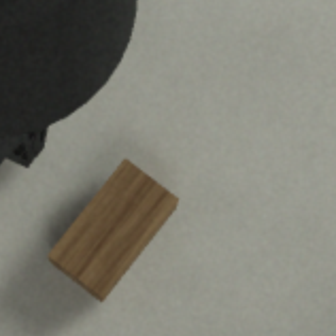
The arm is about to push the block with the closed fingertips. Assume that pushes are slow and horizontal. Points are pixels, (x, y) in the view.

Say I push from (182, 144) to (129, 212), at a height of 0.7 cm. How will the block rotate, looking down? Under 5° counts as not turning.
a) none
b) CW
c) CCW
a
